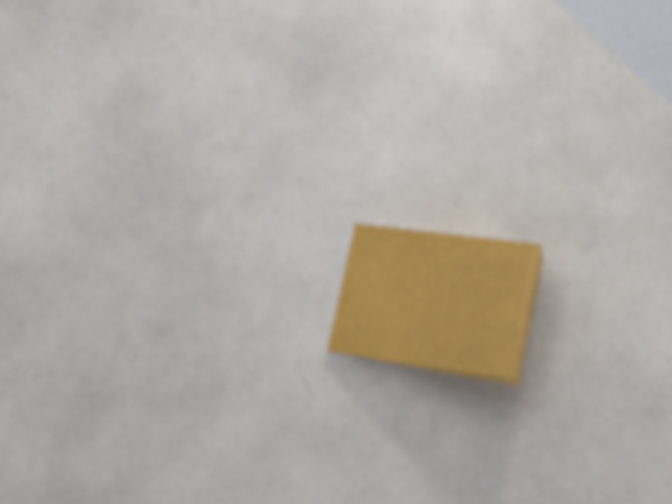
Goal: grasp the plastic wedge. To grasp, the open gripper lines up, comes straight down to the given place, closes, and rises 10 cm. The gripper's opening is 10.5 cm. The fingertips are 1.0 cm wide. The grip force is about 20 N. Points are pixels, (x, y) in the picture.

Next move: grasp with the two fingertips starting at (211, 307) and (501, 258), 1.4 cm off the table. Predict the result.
A finger hits the plastic wedge on the way in.
